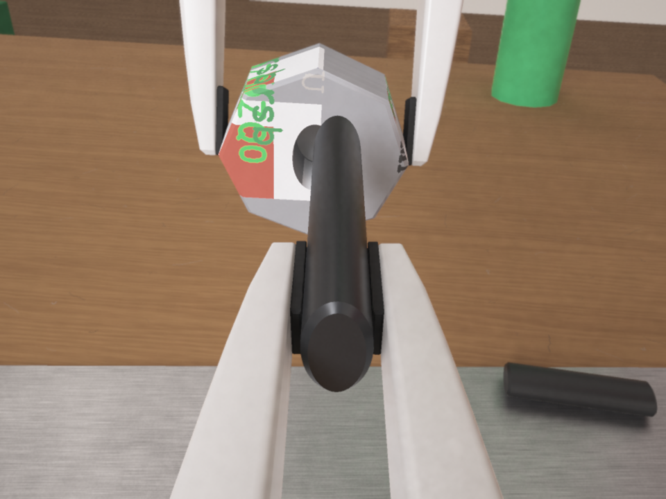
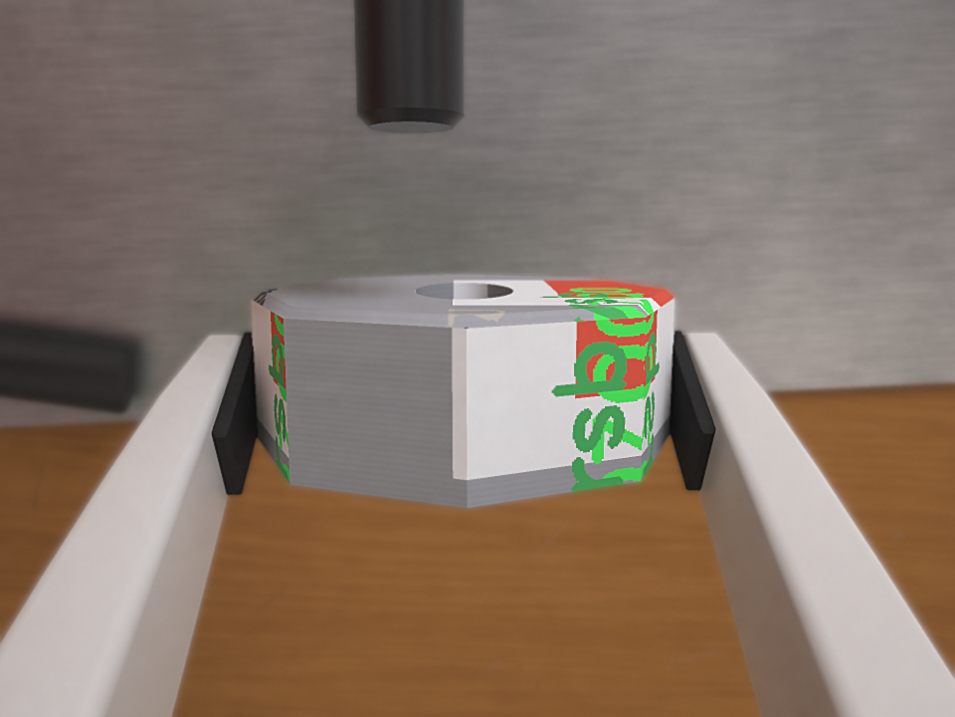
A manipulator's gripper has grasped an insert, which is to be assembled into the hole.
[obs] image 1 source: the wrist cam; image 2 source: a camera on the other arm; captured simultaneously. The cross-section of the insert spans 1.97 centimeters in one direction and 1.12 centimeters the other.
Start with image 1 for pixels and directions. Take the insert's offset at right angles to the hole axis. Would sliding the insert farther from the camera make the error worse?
No
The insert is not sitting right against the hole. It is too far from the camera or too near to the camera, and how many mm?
Too near to the camera, by 12.3 mm.
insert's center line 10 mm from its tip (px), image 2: (409, 27)
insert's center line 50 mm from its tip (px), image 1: (337, 291)
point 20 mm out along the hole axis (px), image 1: (311, 198)
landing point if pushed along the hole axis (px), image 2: (413, 301)
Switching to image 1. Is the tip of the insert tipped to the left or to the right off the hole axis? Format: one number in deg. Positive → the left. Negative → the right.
0
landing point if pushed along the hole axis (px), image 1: (337, 117)
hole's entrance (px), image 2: (464, 290)
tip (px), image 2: (411, 128)
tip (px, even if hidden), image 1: (337, 151)
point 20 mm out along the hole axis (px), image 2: (463, 121)
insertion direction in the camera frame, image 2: [0.00, 0.99, 0.17]
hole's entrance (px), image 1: (314, 158)
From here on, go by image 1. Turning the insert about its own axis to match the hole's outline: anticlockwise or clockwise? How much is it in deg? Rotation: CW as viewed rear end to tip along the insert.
clockwise, 3 deg
